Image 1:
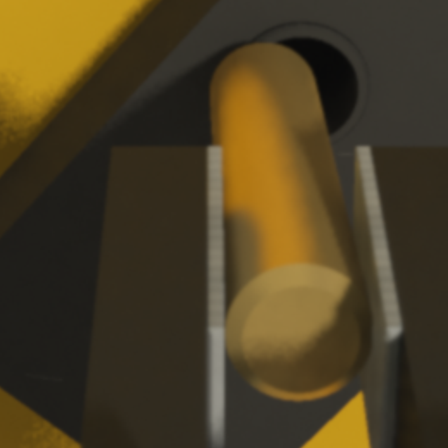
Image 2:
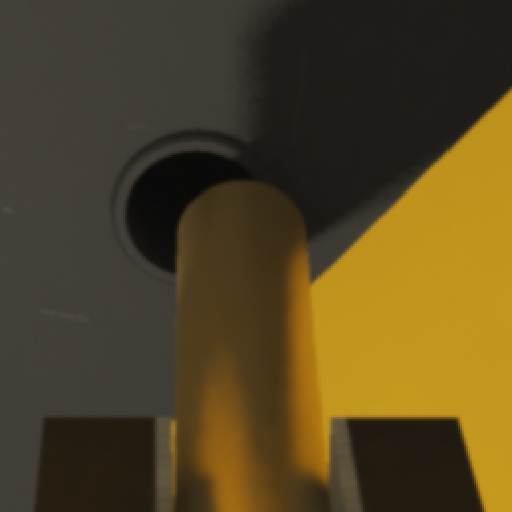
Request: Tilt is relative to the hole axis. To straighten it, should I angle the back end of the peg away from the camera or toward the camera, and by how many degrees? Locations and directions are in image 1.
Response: Away from the camera, 5 degrees
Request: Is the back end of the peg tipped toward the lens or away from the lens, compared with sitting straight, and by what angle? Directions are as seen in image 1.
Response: Toward the lens, 5°
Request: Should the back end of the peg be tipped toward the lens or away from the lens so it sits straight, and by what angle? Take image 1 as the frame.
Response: Away from the lens, 5°
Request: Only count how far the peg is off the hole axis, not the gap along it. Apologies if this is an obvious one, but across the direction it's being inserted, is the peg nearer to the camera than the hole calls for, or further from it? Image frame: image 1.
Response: nearer
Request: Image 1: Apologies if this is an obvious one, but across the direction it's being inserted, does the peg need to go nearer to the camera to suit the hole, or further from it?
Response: further
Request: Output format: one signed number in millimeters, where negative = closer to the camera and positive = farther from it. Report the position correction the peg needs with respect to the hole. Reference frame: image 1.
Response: 1.3
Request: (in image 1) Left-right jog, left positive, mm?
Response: -4.1 mm
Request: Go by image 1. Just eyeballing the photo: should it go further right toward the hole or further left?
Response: It should go further right.
